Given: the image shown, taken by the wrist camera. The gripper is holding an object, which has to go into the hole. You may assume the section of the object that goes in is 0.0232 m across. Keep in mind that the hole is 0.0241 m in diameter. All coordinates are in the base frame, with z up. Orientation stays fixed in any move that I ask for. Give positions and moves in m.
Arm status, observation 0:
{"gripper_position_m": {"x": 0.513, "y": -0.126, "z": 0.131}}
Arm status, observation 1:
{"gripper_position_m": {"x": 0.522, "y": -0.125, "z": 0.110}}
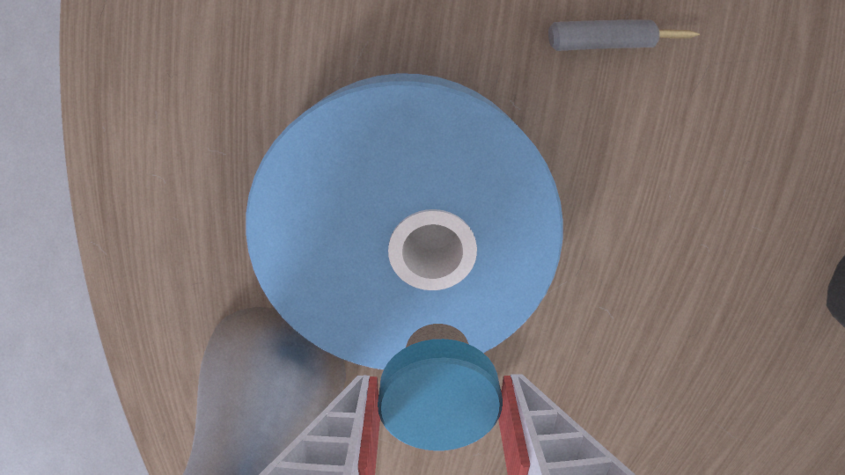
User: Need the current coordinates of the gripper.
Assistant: {"x": 0.522, "y": -0.125, "z": 0.110}

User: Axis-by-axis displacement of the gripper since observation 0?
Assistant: {"x": 0.009, "y": 0.001, "z": -0.021}

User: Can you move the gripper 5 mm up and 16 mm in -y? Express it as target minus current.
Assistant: {"x": 0.000, "y": -0.016, "z": 0.005}
